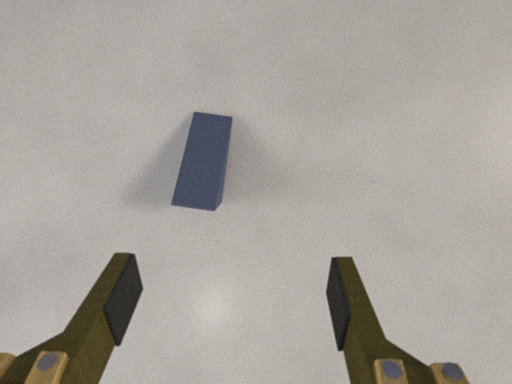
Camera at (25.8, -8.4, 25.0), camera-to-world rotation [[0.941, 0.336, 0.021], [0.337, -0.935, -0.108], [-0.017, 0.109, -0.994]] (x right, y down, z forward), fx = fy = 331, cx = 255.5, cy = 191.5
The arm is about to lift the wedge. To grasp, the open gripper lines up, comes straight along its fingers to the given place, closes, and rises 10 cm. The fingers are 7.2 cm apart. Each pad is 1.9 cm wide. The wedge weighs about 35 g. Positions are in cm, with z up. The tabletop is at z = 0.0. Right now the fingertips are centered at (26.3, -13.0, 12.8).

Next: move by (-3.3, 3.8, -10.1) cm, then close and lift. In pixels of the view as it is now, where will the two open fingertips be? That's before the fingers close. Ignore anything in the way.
(164, 151) and (271, 152)

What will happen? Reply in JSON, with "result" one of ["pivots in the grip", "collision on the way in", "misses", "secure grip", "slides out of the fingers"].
{"result": "slides out of the fingers"}

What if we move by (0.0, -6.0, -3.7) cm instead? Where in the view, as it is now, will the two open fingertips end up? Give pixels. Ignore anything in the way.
(131, 351) and (271, 355)

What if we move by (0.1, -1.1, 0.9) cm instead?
(123, 307) and (323, 312)
